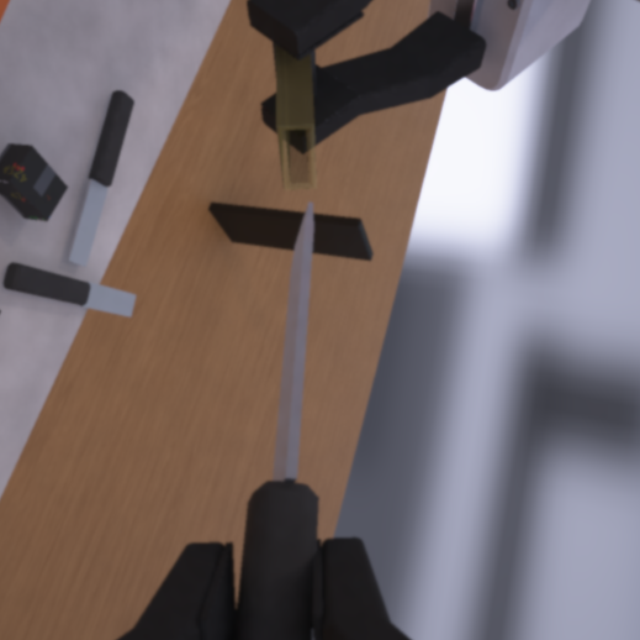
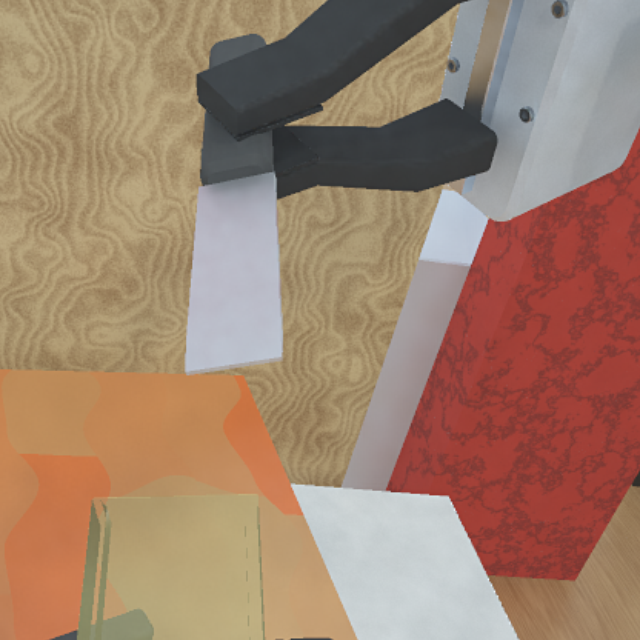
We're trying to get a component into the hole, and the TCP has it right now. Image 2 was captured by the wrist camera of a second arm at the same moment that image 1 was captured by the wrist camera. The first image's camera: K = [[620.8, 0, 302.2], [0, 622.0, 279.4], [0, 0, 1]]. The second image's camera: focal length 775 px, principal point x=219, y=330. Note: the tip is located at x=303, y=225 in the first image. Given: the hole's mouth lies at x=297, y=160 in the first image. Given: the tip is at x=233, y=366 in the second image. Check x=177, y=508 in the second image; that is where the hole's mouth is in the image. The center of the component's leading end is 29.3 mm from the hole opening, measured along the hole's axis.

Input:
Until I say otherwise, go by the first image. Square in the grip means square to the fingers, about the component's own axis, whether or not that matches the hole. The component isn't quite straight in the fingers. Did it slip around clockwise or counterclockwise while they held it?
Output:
It slipped around clockwise, 13 degrees.
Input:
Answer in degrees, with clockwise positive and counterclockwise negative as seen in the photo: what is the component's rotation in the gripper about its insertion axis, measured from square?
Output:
+13°
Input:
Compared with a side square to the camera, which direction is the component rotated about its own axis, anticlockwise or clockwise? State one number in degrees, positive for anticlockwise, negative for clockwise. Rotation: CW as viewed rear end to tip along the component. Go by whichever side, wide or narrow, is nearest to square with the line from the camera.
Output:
-8
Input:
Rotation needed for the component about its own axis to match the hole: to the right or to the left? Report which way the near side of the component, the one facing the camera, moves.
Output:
Left
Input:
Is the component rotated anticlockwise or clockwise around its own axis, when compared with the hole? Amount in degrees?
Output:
Clockwise, 13°
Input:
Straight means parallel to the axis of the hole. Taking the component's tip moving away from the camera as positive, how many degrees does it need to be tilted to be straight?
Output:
-2°
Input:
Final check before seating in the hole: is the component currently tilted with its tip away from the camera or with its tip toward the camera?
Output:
It is tilted with its tip 2° away from the camera.
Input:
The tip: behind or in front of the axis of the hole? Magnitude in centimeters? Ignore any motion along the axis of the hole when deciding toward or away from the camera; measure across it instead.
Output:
In front, 1.02 cm
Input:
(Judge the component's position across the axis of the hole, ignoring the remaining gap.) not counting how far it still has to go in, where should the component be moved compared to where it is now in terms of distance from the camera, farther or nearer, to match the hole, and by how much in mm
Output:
farther, 10.2 mm
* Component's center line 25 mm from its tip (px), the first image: x=296, y=316
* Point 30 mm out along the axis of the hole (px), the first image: x=300, y=250
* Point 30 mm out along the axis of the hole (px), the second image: x=181, y=368
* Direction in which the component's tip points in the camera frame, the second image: [-0.03, 0.70, -0.72]
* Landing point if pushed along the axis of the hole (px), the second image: x=237, y=504
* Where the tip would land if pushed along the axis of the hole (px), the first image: x=300, y=134
